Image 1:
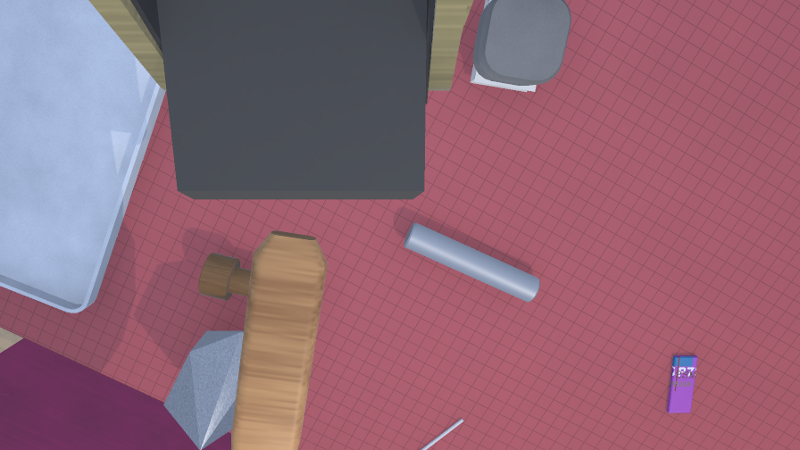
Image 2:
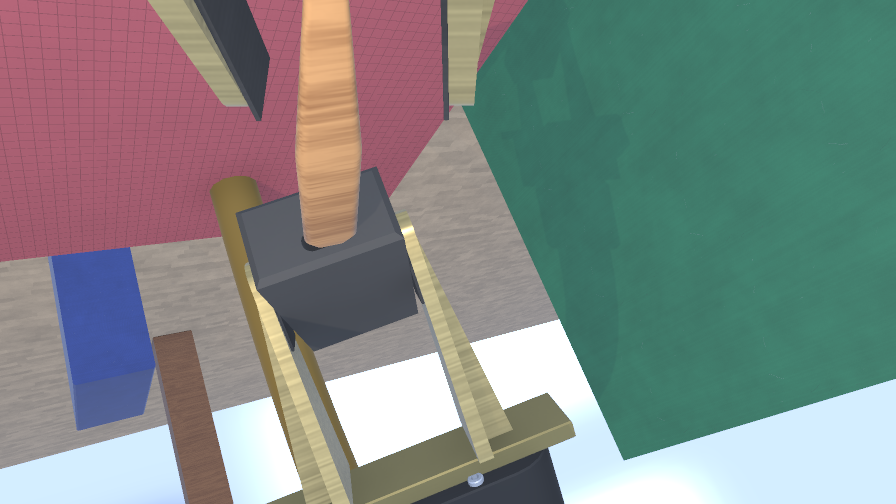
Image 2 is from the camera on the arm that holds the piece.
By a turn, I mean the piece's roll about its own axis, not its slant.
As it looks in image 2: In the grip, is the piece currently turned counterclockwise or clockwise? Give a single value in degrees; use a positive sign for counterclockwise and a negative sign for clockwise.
17.7

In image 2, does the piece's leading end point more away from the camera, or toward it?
away

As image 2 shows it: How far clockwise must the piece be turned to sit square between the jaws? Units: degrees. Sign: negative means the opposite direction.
17.7
